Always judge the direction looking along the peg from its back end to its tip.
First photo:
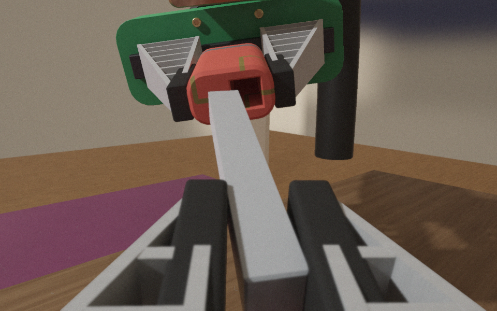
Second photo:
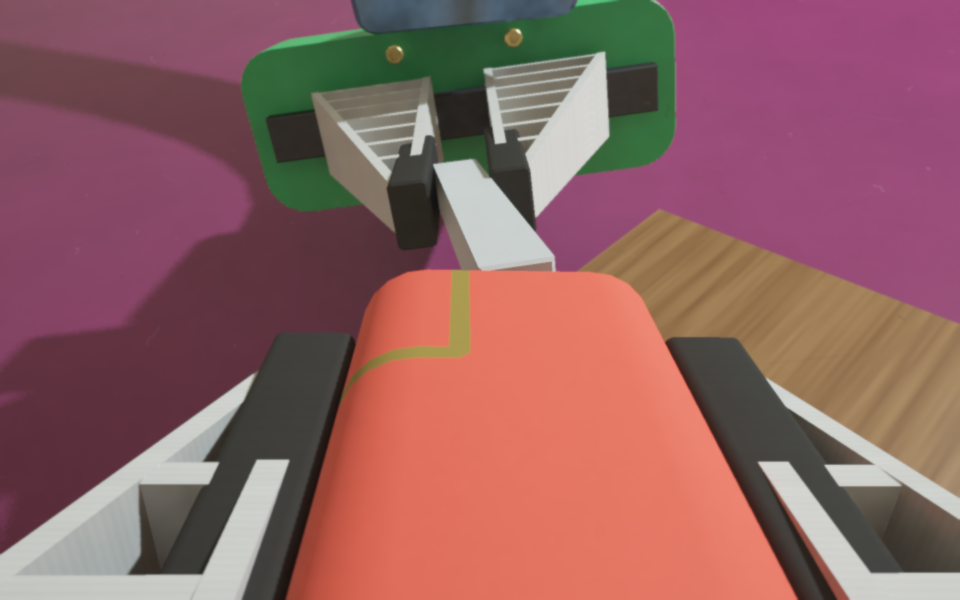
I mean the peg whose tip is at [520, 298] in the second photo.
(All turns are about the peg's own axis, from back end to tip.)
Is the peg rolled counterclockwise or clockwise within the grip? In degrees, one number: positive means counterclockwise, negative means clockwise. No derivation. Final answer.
2

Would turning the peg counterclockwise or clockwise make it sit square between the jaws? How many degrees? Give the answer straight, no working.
clockwise, 2°
